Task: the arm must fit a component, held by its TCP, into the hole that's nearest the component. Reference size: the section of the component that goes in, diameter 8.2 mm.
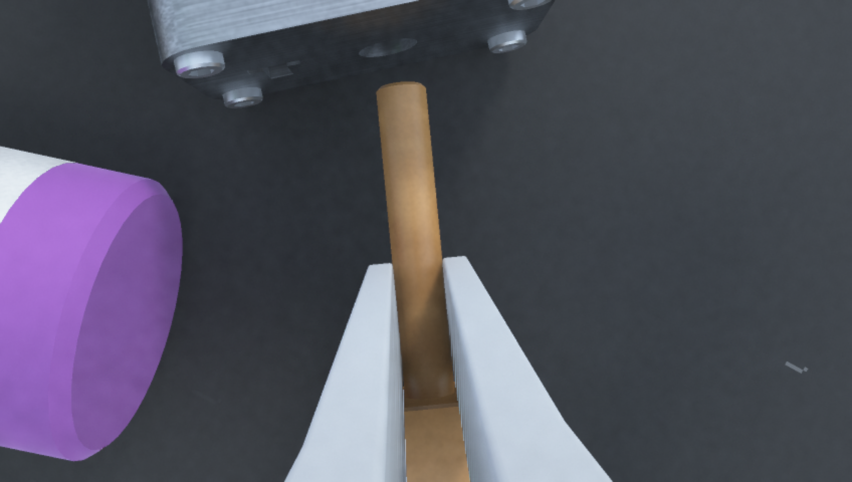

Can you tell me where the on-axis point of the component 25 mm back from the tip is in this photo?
[415, 237]

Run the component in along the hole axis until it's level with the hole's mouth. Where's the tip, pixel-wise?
[392, 47]

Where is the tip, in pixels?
[400, 87]

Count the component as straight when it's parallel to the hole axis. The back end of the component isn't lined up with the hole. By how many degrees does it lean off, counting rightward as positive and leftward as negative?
-7°

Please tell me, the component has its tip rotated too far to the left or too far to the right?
Too far to the right.

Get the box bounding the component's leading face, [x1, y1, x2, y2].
[379, 81, 421, 92]

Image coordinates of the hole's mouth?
[388, 47]

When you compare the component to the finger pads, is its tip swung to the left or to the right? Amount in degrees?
0 deg

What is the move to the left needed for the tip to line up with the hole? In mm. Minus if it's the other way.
0.7

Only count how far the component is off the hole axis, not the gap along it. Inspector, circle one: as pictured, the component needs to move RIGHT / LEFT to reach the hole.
Left

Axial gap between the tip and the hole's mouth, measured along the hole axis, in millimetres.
6.7 mm

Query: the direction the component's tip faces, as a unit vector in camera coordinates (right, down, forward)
[-0.10, -1.00, 0.02]

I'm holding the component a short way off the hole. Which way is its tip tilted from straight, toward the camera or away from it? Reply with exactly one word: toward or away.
away
